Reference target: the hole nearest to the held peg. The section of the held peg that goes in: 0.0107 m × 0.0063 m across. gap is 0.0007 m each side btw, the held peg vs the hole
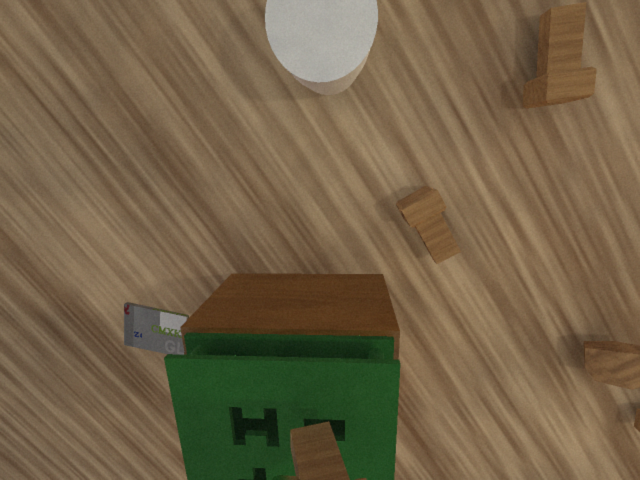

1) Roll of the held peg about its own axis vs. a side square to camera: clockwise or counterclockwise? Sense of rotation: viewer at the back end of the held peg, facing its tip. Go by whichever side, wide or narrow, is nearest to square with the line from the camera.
clockwise

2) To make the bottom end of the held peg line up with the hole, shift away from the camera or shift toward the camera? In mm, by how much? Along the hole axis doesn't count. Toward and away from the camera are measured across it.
4.9 mm away

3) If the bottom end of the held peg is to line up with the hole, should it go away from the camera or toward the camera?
away

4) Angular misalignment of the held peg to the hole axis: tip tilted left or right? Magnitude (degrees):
19 degrees left

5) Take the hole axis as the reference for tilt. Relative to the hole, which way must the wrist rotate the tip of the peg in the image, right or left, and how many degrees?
Right, 19 degrees

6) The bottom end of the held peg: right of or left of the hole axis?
left

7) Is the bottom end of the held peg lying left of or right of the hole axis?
left

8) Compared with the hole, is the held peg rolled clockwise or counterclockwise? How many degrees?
2 degrees clockwise

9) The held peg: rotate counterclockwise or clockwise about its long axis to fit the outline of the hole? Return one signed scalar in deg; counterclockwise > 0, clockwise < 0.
2

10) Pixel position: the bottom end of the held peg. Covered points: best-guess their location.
(310, 435)

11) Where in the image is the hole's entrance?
(324, 430)

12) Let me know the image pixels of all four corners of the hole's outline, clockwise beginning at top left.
(303, 418), (344, 420), (345, 441), (304, 439)

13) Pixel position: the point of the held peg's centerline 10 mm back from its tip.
(319, 468)

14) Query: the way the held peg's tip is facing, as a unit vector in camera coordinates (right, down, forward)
[-0.26, -0.24, 0.93]

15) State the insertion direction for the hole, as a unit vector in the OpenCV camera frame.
[0.07, -0.28, 0.96]

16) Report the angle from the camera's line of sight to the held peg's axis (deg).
47

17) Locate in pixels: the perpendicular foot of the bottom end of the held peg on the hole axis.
(322, 450)

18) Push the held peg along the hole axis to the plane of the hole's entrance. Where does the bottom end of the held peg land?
(312, 415)

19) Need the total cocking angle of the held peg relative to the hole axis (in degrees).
19
